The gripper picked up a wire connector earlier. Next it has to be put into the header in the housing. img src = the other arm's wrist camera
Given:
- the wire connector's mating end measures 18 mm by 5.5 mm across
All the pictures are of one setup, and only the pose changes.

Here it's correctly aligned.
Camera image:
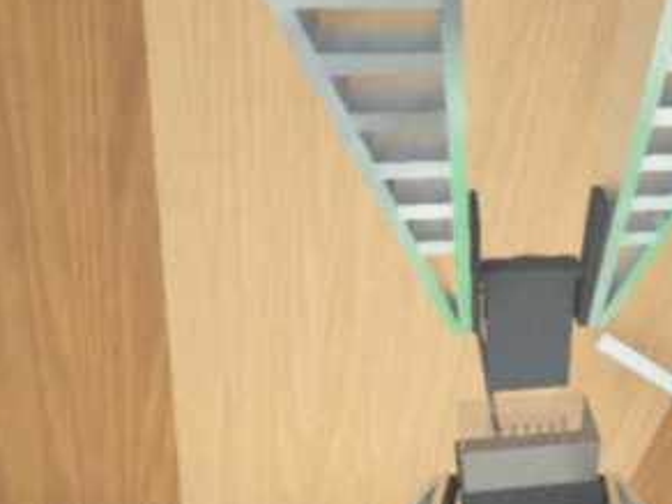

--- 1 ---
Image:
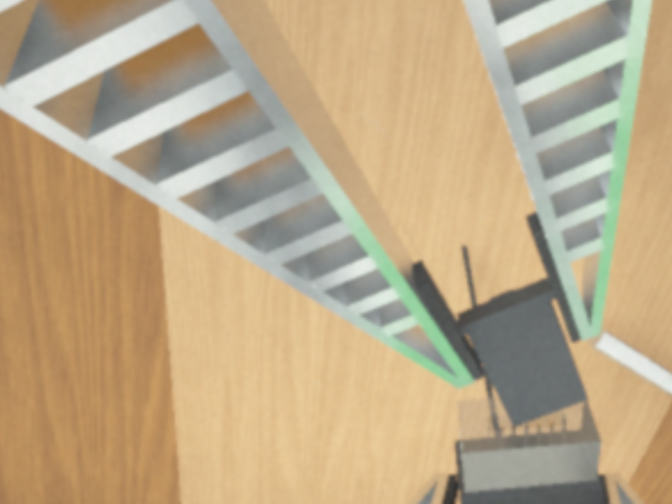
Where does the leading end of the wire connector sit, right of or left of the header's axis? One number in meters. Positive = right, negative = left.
0.005
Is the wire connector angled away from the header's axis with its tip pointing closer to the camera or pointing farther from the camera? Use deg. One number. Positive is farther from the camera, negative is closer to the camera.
2
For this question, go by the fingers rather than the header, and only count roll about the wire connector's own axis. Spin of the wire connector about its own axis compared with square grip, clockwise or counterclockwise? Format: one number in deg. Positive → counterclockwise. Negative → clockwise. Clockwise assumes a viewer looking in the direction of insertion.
0
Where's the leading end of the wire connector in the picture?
[549, 407]
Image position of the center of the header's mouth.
[526, 420]
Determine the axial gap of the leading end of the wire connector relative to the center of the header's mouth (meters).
0.006 m
